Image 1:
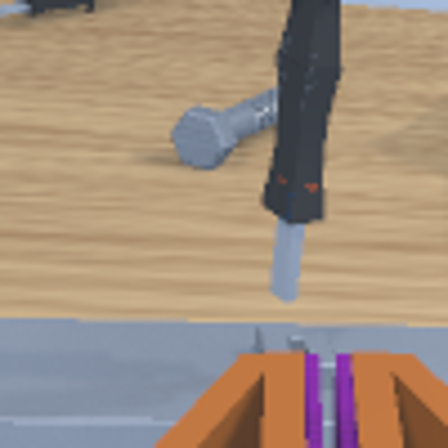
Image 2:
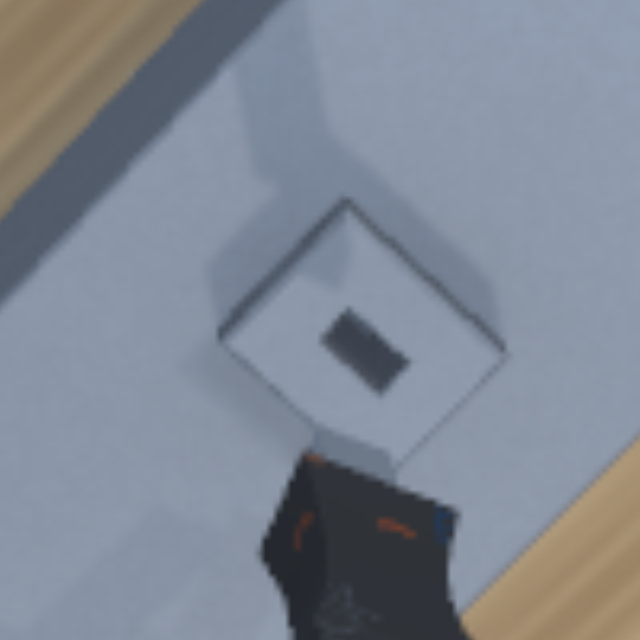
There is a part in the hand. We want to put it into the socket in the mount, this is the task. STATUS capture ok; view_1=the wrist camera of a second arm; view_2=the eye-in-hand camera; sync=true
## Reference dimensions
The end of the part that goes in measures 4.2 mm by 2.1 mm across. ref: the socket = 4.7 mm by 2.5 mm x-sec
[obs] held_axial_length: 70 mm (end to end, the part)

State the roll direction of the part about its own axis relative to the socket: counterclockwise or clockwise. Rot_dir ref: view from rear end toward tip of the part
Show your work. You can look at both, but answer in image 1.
Across its tip, its midline runs from [276, 297] to [289, 295]
Matched to the socket, that would run from [275, 295] to [289, 296]
So it's rolled about 21° counterclockwise
Final answer: counterclockwise

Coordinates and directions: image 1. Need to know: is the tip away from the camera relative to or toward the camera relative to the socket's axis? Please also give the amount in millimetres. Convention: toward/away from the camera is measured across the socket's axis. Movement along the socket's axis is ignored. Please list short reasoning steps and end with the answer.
Image 1: tip at [282, 296], socket at [297, 345]
Image 2: tip at [347, 454], socket at [364, 352]
Let g be the gap along the axis, d the offset away from image 1's camera, and s the offset to the right in image 1
s ≈ -3.0 mm
In image 1 it looks 6.9 mm out along the axis: 0.9 g + 0.43 d = 6.9
In image 2 it looks 5.3 mm out along the axis: 0.26 g - 0.87 d - 0.41 s = 5.3
Solving: g = 8.7 mm, d = -2.1 mm
Final answer: toward, 2.1 mm
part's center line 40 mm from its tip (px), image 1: [312, 32]
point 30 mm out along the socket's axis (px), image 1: [319, 156]
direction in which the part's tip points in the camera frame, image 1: [-0.10, 0.93, 0.34]
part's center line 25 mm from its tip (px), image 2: [370, 614]
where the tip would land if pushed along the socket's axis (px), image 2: [341, 411]
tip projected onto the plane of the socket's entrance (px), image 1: [277, 349]
